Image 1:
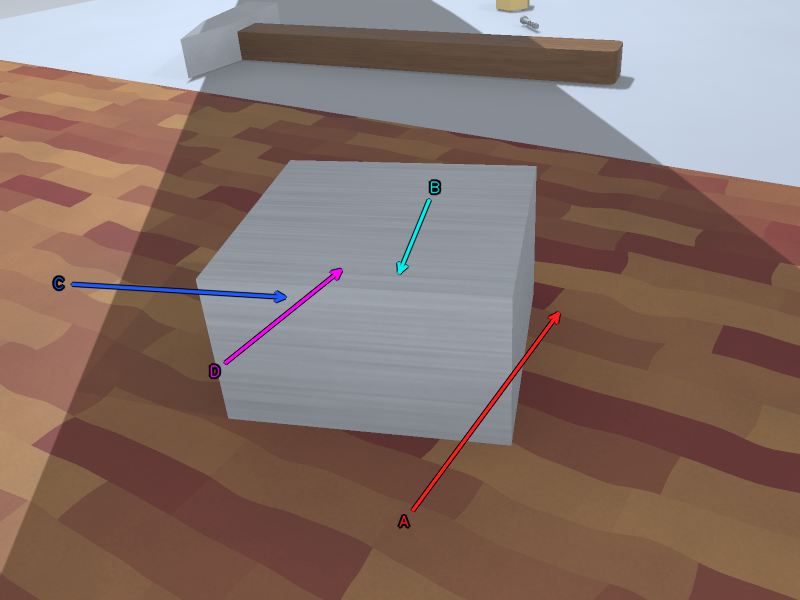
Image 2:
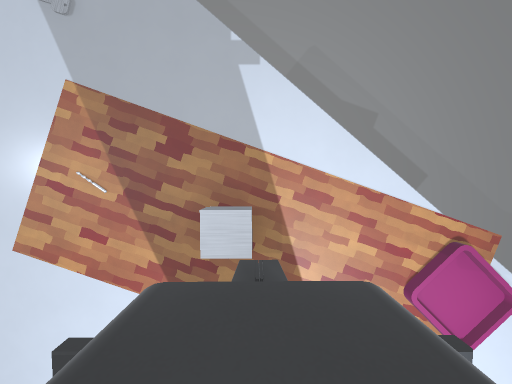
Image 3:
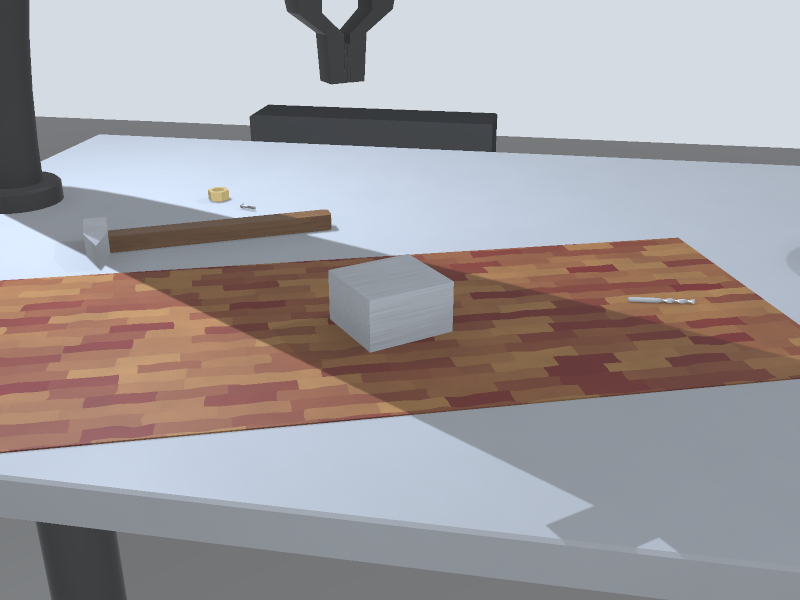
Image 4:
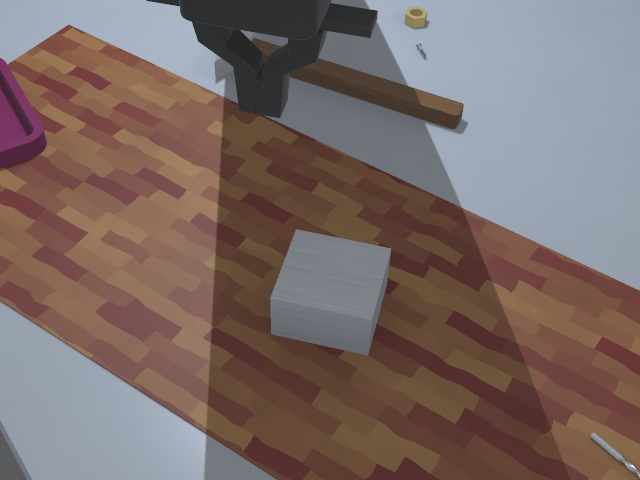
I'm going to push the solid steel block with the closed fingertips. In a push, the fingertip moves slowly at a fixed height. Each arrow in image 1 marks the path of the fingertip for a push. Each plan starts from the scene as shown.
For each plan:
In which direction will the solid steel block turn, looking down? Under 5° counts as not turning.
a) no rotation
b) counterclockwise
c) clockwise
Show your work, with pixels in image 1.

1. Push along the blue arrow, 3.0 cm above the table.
Center of mass: (388, 287)
Path: (72, 284) to (284, 297)
Looking along the push, its line passes 2.3 cm right of the center of mass.
Pushing on the right turns it counterclockwise.
Answer: b

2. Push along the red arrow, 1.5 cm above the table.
Center of mass: (388, 287)
Path: (413, 510) to (558, 313)
Looking along the push, its line passes 4.0 cm right of the center of mass.
Pushing on the right turns it counterclockwise.
Answer: b
